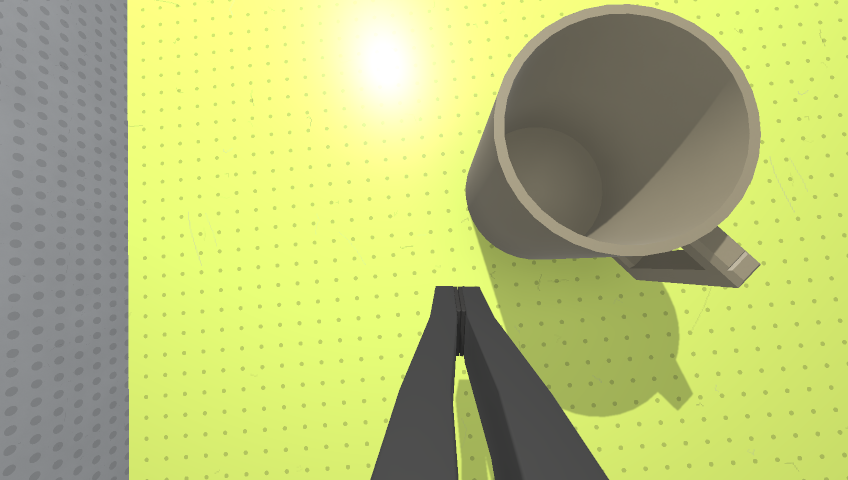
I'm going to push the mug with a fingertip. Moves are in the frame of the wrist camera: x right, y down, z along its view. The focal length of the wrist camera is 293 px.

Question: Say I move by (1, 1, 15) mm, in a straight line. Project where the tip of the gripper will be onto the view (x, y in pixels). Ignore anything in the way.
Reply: (454, 302)

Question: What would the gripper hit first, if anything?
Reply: Nothing

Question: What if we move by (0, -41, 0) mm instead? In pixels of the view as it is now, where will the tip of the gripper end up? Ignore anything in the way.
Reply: (456, 212)

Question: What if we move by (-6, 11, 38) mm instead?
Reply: (437, 310)

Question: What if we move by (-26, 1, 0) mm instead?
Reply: (395, 309)

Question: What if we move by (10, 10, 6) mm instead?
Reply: (478, 327)

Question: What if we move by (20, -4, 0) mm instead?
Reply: (503, 298)

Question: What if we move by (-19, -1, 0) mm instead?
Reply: (412, 305)
